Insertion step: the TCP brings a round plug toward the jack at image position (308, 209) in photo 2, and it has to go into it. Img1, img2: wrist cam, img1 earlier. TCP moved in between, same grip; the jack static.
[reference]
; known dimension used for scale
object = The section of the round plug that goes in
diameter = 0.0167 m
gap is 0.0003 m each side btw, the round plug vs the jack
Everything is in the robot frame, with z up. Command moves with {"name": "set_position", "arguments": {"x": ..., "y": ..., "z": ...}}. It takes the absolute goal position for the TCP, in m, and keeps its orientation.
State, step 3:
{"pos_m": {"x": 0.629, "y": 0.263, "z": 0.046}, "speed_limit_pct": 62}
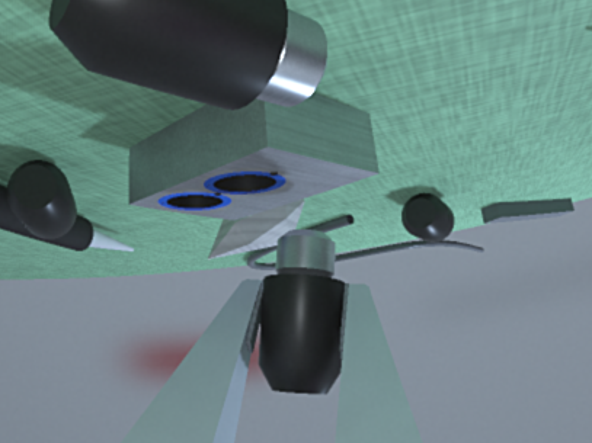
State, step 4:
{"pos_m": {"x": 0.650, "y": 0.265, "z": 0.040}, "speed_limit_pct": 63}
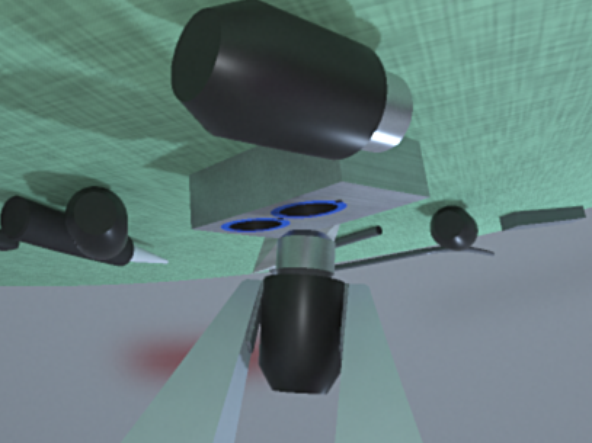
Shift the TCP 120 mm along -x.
{"name": "set_position", "arguments": {"x": 0.530, "y": 0.265, "z": 0.040}}
